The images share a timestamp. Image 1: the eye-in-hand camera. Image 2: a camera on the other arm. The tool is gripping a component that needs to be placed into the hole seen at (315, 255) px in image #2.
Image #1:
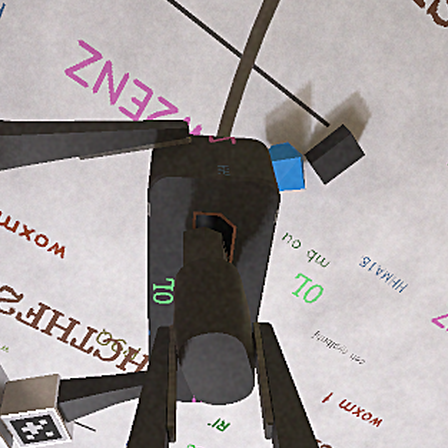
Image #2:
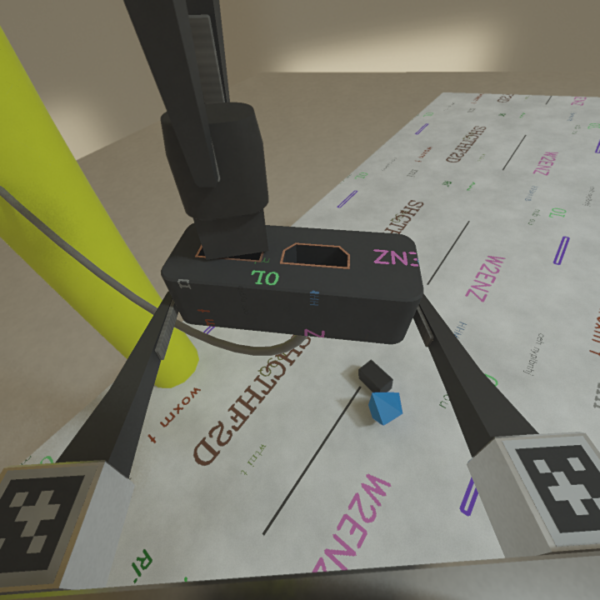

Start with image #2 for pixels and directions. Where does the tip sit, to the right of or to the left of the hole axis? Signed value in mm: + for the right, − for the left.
-20.9
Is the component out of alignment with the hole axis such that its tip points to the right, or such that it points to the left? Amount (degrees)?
Right, 0.3°
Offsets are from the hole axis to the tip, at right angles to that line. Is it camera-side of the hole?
No.
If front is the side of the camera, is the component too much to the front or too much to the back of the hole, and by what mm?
Too much to the back, 4.9 mm.
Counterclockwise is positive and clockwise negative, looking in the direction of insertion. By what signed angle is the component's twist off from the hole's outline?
+18.7°
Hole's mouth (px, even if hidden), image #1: (204, 332)
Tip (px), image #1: (210, 259)
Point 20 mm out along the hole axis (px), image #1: (206, 395)
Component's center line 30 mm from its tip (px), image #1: (216, 360)
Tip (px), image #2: (237, 247)
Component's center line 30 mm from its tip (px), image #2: (211, 128)
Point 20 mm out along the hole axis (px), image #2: (318, 184)
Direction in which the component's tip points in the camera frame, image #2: [0.02, 0.66, 0.75]
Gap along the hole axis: 0.7 mm
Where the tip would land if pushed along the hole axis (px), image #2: (237, 249)
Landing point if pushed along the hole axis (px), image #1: (210, 257)
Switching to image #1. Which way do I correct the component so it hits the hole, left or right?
left
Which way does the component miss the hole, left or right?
right
